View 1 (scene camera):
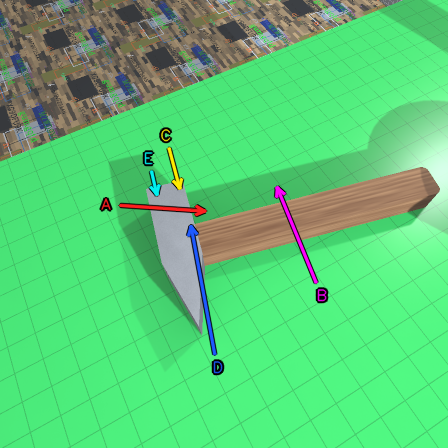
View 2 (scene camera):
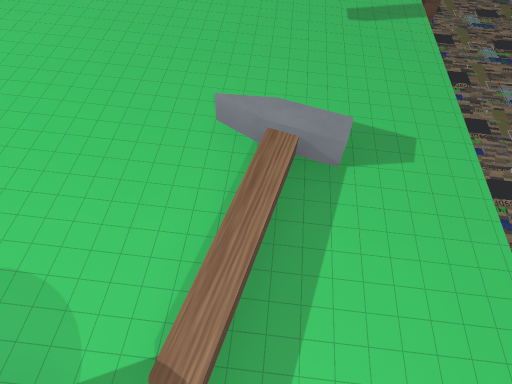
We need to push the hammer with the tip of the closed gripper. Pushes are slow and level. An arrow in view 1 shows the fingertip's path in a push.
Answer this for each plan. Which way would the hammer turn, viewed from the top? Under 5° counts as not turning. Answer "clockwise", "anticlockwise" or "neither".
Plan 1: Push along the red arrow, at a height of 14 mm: clockwise
